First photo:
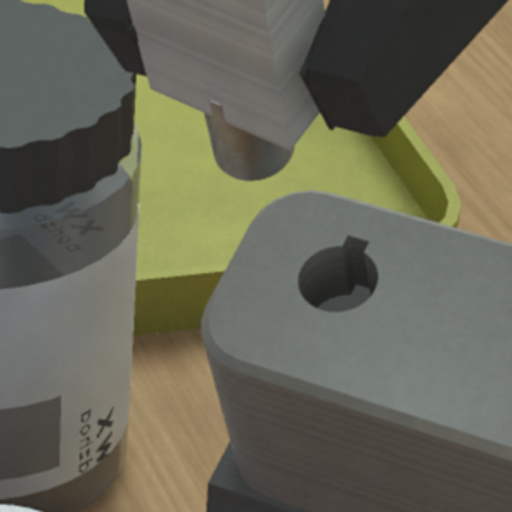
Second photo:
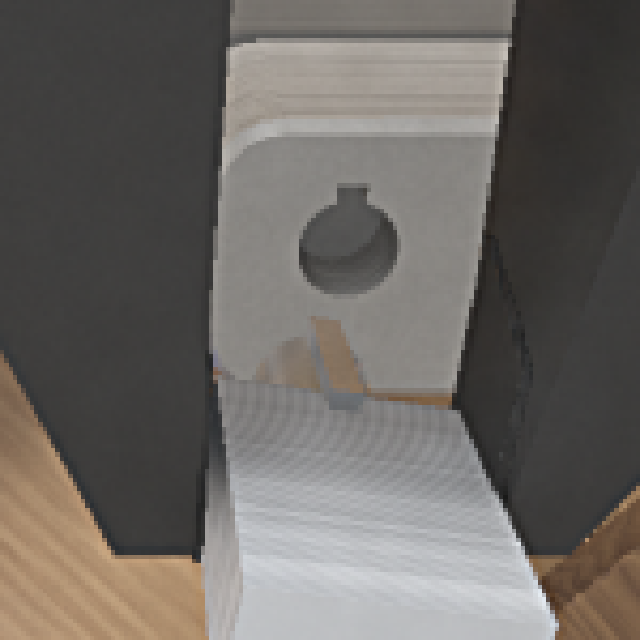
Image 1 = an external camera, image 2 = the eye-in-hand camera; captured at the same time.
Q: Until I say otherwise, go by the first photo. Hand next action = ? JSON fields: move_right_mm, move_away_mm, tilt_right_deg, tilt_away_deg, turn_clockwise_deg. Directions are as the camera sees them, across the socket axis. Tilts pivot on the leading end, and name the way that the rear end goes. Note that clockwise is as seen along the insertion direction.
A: {"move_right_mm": 6.6, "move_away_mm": -1.7, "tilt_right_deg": 0, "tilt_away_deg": 0, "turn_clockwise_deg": -9}
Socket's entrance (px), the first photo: (337, 278)
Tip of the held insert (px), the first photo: (254, 149)
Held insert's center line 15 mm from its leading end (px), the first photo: (237, 66)
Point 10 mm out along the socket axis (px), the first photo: (329, 231)
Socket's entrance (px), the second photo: (348, 249)
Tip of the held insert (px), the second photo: (308, 385)
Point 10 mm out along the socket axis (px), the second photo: (362, 288)
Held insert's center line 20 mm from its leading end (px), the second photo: (340, 506)
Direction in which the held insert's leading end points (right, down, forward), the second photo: [-0.01, -0.52, 0.85]
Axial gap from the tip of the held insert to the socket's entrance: 26 mm
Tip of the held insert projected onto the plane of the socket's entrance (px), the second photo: (279, 271)
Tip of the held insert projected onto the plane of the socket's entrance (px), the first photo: (281, 277)
